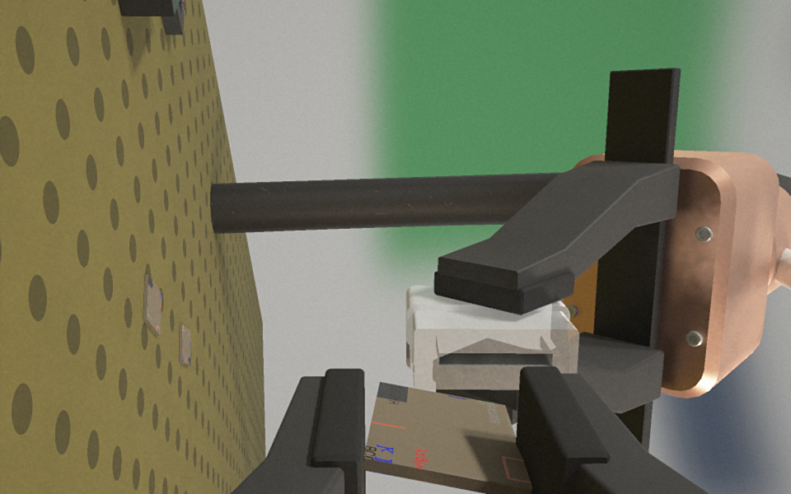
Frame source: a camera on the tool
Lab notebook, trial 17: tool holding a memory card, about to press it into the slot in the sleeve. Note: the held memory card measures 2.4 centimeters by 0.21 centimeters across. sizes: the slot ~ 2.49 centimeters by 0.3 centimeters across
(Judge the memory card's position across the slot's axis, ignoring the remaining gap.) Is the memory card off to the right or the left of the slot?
It's off to the left.
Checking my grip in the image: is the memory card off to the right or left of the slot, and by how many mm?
Left, 12.7 mm
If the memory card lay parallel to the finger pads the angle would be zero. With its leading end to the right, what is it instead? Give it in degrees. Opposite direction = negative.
4.4
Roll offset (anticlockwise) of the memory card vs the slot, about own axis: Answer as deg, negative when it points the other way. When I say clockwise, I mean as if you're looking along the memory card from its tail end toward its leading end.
-9.8
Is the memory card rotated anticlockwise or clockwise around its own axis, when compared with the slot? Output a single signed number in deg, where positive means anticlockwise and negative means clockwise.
-9.8
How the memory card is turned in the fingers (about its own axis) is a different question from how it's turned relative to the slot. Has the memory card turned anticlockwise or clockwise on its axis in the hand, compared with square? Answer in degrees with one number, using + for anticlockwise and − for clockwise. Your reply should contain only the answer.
-10.2
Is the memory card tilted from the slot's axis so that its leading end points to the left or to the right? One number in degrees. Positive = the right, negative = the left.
1.1
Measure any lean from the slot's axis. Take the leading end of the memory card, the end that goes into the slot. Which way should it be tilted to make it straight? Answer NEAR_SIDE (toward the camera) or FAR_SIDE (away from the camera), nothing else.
NEAR_SIDE
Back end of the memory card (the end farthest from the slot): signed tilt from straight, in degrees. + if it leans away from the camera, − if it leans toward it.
-4.5°
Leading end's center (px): (441, 398)
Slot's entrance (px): (495, 359)
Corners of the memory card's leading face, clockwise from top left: (379, 381), (505, 404), (502, 415), (377, 391)
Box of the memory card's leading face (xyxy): [377, 381, 505, 415]
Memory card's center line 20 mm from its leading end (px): (444, 443)
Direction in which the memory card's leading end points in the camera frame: [0.05, -0.12, 0.99]
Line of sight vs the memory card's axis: 20.3°
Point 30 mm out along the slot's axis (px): (520, 422)
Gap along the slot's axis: 20.0 mm
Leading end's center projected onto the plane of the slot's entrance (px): (435, 359)
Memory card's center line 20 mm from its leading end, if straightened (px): (449, 451)
